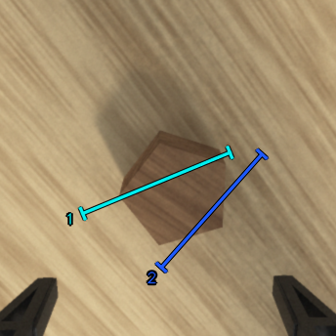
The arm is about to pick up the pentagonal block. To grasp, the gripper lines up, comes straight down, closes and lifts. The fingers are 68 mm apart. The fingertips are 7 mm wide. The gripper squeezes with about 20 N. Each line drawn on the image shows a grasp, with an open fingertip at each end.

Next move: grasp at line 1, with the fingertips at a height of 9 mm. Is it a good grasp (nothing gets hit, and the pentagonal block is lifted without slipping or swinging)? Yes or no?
Yes
